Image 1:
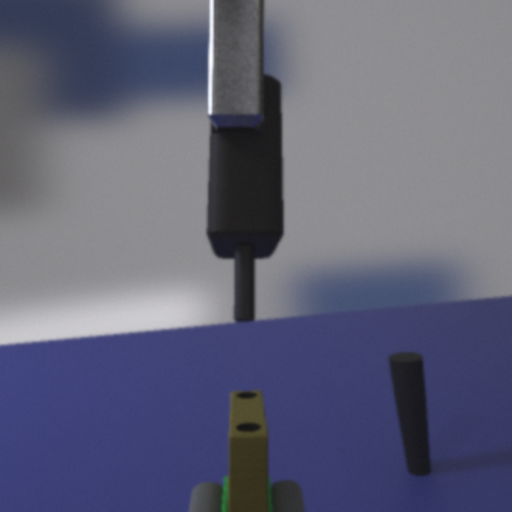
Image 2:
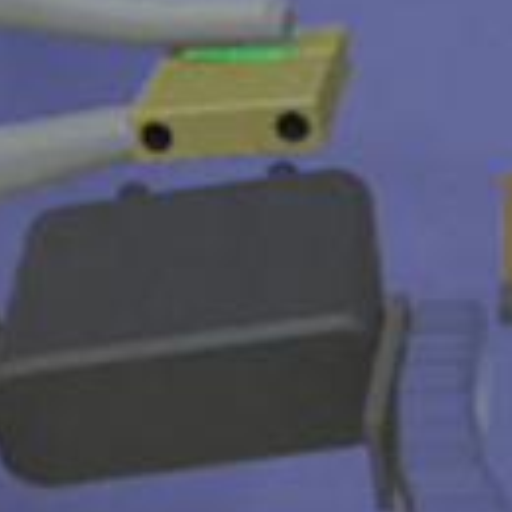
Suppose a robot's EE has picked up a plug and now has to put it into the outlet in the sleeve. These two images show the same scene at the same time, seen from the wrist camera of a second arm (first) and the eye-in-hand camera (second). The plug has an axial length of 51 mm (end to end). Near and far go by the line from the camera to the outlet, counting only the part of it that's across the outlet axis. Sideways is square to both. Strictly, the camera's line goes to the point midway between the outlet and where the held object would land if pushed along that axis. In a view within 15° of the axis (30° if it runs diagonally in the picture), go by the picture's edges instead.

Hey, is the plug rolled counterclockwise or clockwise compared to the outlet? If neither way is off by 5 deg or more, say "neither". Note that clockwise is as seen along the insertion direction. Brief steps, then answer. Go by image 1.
Across its tip, its midline runs from (234, 321) to (253, 321)
Matched to the outlet, that would run from (234, 321) to (253, 321)
So it's rolled about 0°
Final answer: neither

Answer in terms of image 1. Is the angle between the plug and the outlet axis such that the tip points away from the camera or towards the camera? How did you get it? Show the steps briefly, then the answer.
If it were straight, the plug would be seen about 80° from end-on
It's seen about 90° from end-on
Its tail end leans 90 - 80 = 10° away from the camera, so its tip points towards the camera
Final answer: towards

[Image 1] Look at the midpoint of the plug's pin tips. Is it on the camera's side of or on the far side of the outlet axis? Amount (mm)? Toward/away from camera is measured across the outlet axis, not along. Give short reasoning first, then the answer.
Image 1: tip at (243, 321), outlet at (247, 409)
Image 2: tip at (207, 184), outlet at (223, 132)
Let g be the gap along the axis, d the offset away from image 1's camera, and s the offset to the right in image 1
s ≈ -0.9 mm
In image 1 it looks 17.3 mm out along the axis: 0.95 g + 0.31 d = 17.3
In image 2 it looks 1.0 mm across the axis (right is positive): 0.85 d + 0.53 s = 1.0
Solving: g = 17.6 mm, d = 1.7 mm
Final answer: far side, 1.7 mm

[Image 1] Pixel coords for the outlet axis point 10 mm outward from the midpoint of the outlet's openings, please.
(247, 359)

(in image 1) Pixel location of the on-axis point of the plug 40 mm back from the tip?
(245, 150)

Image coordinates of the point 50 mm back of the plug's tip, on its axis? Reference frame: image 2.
(188, 403)

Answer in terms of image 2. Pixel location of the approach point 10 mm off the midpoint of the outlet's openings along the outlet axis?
(208, 165)

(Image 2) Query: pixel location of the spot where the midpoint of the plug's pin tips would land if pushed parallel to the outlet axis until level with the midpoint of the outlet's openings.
(235, 125)

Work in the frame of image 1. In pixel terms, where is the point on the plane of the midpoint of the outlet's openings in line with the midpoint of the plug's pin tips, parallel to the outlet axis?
(243, 407)

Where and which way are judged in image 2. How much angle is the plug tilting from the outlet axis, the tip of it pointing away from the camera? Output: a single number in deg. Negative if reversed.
5

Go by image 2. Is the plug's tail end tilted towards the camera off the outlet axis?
yes
